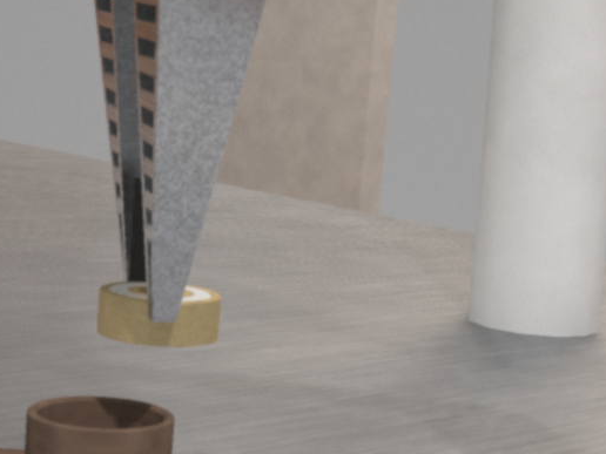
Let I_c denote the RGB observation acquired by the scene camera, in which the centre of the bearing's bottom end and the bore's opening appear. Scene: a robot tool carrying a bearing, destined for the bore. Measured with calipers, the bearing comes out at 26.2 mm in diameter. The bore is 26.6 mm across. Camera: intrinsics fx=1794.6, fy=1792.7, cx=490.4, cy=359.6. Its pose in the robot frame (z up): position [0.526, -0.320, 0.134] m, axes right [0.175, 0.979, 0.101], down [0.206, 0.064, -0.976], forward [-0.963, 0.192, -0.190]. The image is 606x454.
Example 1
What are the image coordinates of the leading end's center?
(157, 334)

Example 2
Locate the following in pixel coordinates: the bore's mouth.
(101, 412)

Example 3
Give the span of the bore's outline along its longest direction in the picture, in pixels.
127

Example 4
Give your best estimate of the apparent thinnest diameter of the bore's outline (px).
29

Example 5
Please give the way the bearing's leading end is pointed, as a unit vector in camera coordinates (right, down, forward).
[-0.10, 0.98, 0.19]

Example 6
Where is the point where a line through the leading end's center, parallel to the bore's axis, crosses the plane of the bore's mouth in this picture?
(153, 402)

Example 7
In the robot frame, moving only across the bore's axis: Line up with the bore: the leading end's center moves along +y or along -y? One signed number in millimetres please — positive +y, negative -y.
-10.8

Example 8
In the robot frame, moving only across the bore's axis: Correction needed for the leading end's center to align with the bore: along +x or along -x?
+x

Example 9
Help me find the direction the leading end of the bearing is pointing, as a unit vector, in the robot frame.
[0.00, 0.00, -1.00]

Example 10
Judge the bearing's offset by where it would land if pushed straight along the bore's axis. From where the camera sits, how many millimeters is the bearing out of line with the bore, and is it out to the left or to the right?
10.9 mm, to the right

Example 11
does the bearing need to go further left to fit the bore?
yes

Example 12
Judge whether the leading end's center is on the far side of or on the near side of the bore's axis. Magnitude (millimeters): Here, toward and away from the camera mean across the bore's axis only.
11.6 mm to the far side

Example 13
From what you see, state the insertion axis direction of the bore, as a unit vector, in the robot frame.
[0.00, 0.00, -1.00]

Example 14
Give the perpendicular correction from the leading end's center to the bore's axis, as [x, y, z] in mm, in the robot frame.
[11.7, -10.8, 0.0]

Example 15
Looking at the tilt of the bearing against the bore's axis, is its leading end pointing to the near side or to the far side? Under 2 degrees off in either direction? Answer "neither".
neither

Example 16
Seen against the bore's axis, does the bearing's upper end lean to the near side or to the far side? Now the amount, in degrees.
0 degrees

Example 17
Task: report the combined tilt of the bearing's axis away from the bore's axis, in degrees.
0
